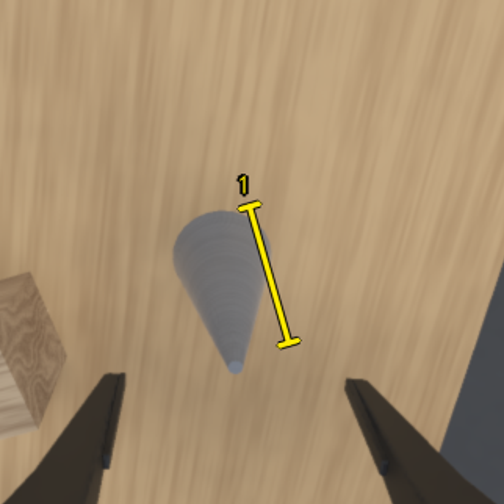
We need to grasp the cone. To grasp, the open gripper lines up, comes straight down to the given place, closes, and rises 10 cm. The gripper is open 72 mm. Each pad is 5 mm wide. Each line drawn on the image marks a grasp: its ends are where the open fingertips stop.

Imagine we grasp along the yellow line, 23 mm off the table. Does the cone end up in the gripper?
No.
